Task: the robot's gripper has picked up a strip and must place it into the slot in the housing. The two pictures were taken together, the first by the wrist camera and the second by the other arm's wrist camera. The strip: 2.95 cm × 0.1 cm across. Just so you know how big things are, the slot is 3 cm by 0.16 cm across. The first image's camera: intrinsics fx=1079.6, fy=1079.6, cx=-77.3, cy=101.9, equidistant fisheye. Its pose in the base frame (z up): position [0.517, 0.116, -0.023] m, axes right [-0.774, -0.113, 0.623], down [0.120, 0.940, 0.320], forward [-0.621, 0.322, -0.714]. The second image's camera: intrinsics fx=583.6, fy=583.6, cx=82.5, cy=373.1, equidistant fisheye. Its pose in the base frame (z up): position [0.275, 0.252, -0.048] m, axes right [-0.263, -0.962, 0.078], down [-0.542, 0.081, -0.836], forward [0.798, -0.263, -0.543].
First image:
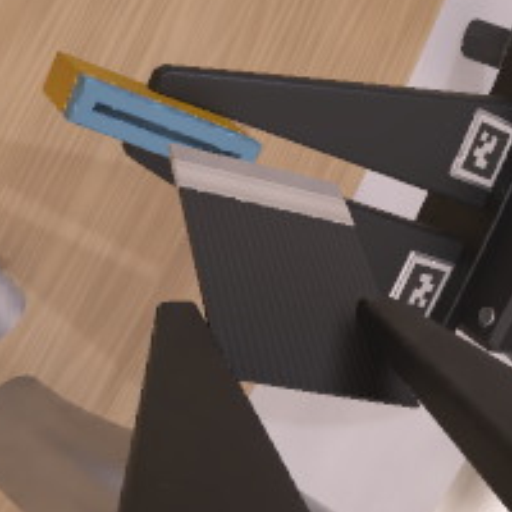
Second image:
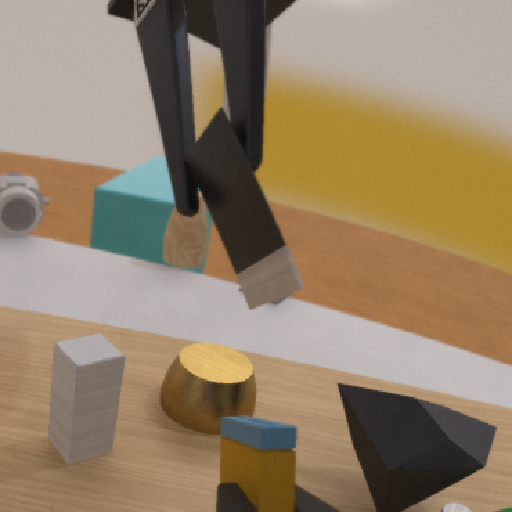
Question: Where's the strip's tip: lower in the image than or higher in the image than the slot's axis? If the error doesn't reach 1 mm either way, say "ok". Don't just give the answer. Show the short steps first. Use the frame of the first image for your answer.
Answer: Tip at (255,166), slot at (169,134)
Gap along the axis ≈ 29.1 mm
Pushed straight in, it lands at (193,116)
Its miss has a component of 17.5 px up in the image
Scale that way ≈ 5.44 px/mm
Offset = 17.5 / 5.44 = 3.2 mm
So: higher

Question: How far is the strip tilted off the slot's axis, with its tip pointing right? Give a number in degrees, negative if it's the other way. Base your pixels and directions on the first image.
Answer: 8

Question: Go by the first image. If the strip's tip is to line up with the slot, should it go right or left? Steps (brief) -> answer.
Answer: Tip at (255,166), slot at (169,134)
Gap along the axis ≈ 29.1 mm
Pushed straight in, it lands at (193,116)
Its miss has a component of 23.1 px right
Scale that way ≈ 5.29 px/mm
Offset = 23.1 / 5.29 = 4.4 mm
So: left

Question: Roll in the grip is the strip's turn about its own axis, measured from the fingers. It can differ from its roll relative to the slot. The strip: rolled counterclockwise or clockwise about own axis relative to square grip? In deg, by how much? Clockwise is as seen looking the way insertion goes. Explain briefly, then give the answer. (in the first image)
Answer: Across its tip, its midline runs from (170,145) to (335,186)
Square in the fingers, that would run from (163,165) to (343,166)
So it's rolled about 15° clockwise
So: clockwise, 15 deg

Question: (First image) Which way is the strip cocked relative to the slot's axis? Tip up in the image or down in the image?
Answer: up

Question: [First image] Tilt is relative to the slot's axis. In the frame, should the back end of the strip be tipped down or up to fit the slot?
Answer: up

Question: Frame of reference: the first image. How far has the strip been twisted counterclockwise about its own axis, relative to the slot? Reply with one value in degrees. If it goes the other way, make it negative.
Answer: 7

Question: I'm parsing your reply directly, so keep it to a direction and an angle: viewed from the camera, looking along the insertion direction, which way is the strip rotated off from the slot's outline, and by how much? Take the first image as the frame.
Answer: counterclockwise 7°
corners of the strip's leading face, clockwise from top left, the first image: (171,142), (336,183), (333,188), (168,148)
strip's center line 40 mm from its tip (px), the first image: (315,362)
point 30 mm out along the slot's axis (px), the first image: (229,189)
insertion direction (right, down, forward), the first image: [-0.10, -0.25, 0.96]
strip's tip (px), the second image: (274,300)
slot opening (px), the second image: (254,420)
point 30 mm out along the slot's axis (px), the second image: (253,297)
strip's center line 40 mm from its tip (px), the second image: (210,152)
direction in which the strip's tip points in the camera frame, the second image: [0.37, 0.93, -0.01]
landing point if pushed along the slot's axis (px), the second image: (275,420)

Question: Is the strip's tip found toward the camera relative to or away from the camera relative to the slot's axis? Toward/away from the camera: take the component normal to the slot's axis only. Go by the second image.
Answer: toward

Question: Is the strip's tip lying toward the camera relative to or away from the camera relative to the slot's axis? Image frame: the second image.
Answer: toward
